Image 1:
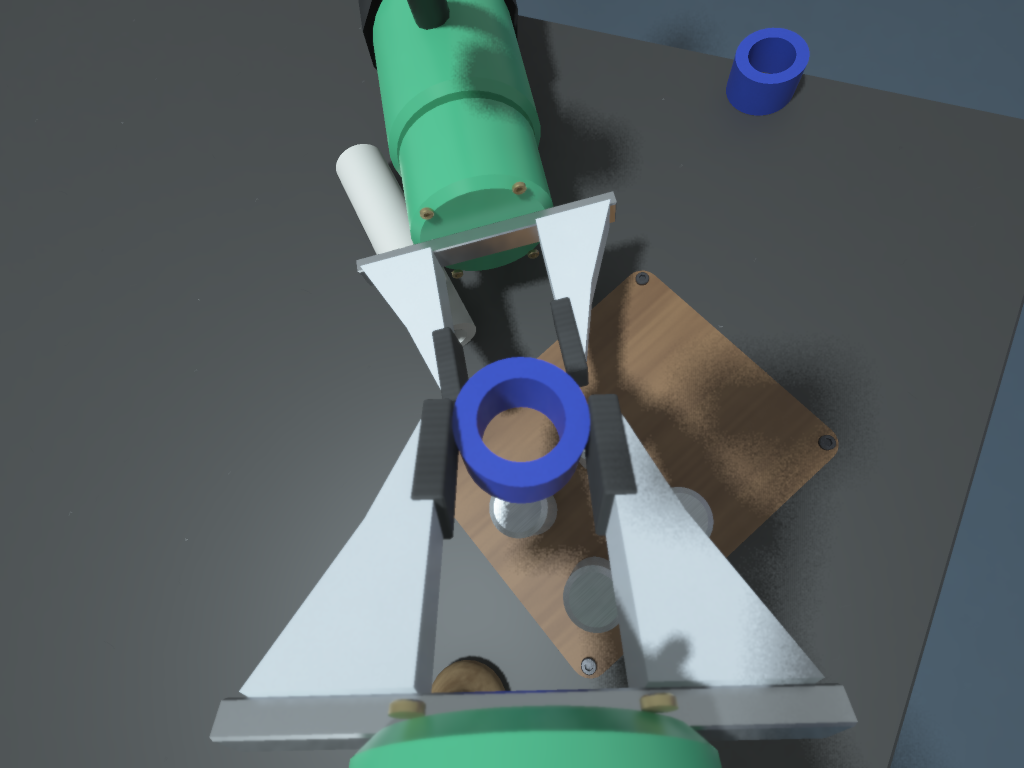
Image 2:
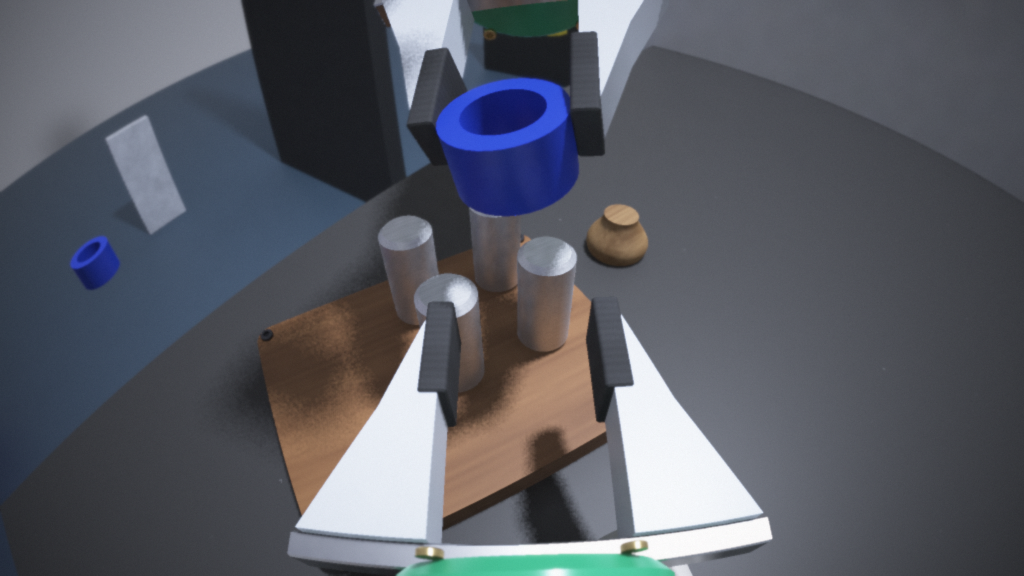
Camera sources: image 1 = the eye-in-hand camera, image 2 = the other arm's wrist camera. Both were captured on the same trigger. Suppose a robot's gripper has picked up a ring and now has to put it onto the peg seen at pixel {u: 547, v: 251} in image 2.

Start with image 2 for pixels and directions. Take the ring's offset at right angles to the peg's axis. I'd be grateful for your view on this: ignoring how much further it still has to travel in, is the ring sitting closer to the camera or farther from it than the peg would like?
closer
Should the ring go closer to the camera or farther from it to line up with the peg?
Farther
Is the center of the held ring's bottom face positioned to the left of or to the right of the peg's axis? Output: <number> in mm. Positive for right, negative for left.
-10
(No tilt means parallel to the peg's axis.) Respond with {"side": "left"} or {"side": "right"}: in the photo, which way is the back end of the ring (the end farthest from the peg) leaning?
{"side": "left"}
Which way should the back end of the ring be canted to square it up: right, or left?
It should be canted right.
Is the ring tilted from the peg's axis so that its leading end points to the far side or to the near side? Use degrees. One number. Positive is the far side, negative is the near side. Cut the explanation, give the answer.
8
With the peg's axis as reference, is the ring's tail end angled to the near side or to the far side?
Near side
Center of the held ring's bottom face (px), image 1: [521, 443]
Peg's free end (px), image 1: [517, 507]
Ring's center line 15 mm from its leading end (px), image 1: [521, 425]
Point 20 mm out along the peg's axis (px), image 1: [507, 505]
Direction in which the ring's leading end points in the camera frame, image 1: [0.02, 0.41, 0.91]
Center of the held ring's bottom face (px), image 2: [517, 174]
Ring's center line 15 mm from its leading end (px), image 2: [506, 127]
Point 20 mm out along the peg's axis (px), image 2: [549, 203]
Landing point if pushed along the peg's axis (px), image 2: [517, 281]
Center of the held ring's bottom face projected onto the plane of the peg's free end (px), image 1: [537, 459]
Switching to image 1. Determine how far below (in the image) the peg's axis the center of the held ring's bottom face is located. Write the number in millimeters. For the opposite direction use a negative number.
-16
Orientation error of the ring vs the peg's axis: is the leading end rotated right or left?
Left
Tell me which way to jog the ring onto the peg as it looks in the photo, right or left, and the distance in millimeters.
Left, 7 millimeters
